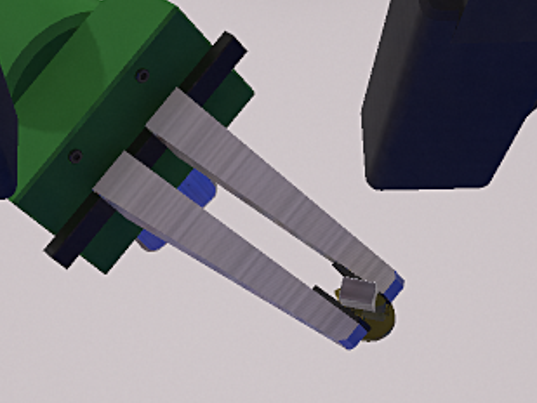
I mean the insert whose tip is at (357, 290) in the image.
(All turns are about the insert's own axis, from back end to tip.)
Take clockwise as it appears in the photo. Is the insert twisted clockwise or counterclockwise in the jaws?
counterclockwise
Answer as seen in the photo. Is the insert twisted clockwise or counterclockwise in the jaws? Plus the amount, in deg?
27 deg counterclockwise
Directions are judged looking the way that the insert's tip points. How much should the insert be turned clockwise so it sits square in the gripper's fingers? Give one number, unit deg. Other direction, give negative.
-27
